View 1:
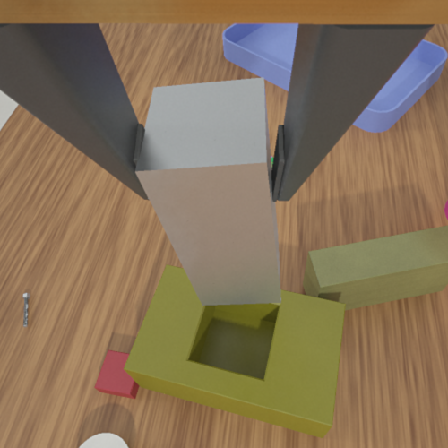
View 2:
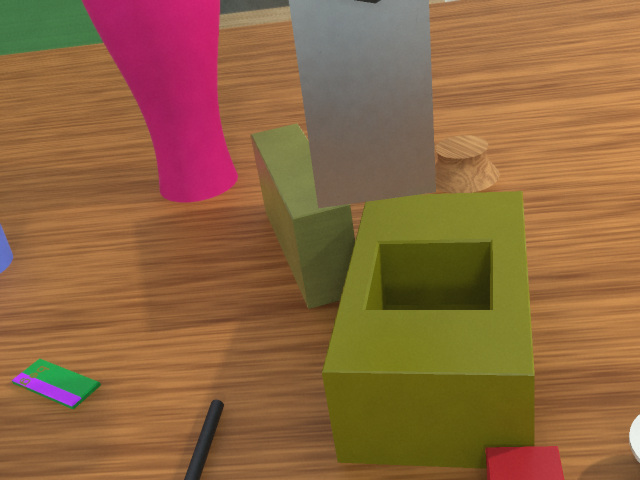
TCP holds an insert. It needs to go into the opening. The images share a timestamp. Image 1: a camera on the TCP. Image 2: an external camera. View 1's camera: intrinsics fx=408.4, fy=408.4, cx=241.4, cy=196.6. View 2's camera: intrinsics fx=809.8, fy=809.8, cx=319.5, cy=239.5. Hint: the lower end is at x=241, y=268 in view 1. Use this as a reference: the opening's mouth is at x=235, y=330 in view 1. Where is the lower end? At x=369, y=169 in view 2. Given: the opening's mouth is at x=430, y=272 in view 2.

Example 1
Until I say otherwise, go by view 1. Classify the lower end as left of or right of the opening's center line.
Right
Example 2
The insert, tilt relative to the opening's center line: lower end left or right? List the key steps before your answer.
Lower end at x=241, y=268
50 mm back along its center line: x=229, y=218
If it were straight, that would be at x=237, y=216
The difference has a component of 8.6 px left
At about 2.18 px/mm, that's 8.6 / 2.18 = 3.9 mm
Its upper end leans asin(3.9 / 50) = 4° that way, so its lower end points right
=> Right
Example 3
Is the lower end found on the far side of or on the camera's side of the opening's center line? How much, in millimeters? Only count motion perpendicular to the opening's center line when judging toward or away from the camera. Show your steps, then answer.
View 1: lower end at x=241, y=268, opening at x=235, y=330
View 2: lower end at x=369, y=169, opening at x=430, y=272
Let g be the gap along the axis, d the offset away from view 1's camera, and s the offset to the right in view 1
s ≈ 7.9 mm
In view 1 it looks 32.3 mm out along the axis: 0.34 g + 0.94 d - 0.04 s = 32.3
In view 2 it looks 39.8 mm out along the axis: 0.82 g - 0.14 d + 0.55 s = 39.8
Solving: g = 46.3 mm, d = 18.0 mm
=> Far side, 18.0 mm
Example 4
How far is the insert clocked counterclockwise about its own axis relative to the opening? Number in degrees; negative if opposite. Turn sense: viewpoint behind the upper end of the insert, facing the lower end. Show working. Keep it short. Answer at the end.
Across its lower end, its midline runs from x=204, y=269 to x=279, y=266
Matched to the opening, that would run from x=206, y=261 to x=278, y=274
So it's rolled about 14° counterclockwise
=> 14
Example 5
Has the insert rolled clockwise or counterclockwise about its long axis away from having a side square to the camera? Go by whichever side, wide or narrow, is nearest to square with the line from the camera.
Clockwise
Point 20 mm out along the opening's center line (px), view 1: x=233, y=318
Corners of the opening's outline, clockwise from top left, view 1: x=210, y=288, x=279, y=304, x=263, y=379, x=187, y=359
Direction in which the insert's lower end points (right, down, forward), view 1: [0.12, 0.60, 0.79]
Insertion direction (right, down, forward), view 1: [0.04, 0.61, 0.79]
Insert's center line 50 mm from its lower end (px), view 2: x=358, y=43
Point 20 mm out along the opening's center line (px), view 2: x=427, y=229
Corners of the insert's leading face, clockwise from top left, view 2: x=310, y=149, x=416, y=135, x=436, y=192, x=318, y=208
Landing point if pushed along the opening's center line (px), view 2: x=381, y=271
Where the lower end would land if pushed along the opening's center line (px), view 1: x=244, y=302
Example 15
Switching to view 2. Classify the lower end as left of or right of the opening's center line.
Left
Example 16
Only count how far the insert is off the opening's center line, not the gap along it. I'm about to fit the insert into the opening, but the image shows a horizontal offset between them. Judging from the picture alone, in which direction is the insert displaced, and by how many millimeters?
Left, 19.2 mm.
